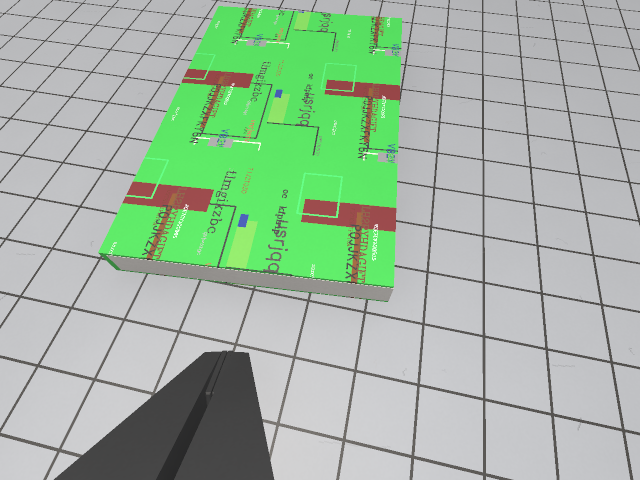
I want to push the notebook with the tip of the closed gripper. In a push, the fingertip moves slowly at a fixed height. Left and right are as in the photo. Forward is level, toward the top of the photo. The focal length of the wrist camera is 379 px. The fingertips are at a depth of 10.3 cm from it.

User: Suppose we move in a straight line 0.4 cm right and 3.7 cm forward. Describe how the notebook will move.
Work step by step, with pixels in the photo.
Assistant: The push goes from [228, 359] to [256, 241].
In the photo, it goes mostly up.
The center of mass is at [284, 121].
The push's line passes through the center of mass.
Pushing up, through the center of mass, slides it with almost no turn.
Answer: It slides along with almost no turn.

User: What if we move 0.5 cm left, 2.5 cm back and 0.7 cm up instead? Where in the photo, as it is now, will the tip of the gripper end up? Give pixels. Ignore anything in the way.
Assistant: [185, 467]

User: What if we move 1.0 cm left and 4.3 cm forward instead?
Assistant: [213, 226]

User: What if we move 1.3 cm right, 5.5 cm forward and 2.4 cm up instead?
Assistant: [280, 146]

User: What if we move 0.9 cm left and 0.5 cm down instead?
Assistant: [201, 363]

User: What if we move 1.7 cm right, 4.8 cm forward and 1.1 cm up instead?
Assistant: [294, 194]
